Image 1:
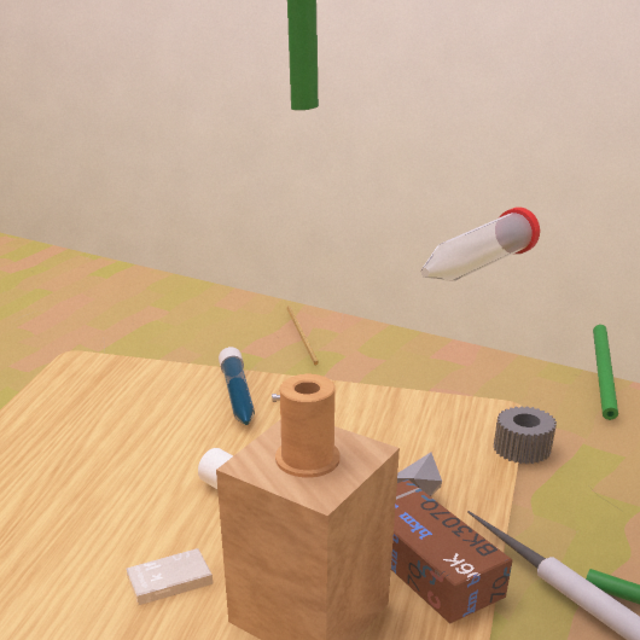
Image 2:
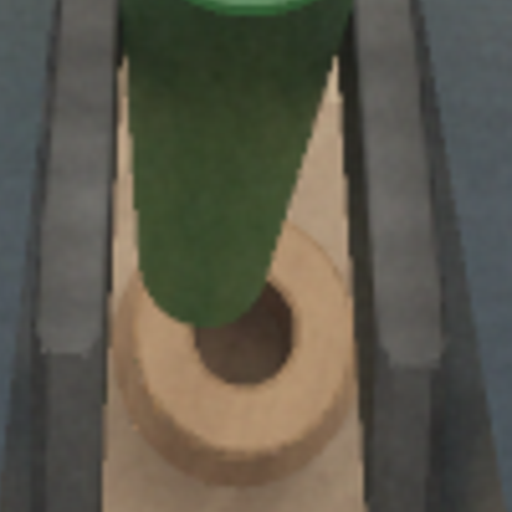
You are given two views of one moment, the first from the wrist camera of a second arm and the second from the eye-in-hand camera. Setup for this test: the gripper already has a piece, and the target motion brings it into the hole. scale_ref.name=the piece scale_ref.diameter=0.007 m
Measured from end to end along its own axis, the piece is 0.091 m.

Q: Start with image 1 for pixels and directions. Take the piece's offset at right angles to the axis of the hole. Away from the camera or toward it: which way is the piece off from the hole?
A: toward

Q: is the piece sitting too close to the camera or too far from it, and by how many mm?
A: too close to the camera, 4 mm

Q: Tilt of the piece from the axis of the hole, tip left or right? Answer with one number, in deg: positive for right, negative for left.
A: 1
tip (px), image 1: (304, 107)
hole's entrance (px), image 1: (307, 386)
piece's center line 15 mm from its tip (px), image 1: (302, 42)
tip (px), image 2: (203, 254)
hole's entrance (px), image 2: (244, 329)
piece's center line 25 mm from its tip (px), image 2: (210, 195)
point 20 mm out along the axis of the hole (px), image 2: (251, 313)
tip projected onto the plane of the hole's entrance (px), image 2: (189, 342)
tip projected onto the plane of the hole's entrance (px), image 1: (306, 393)
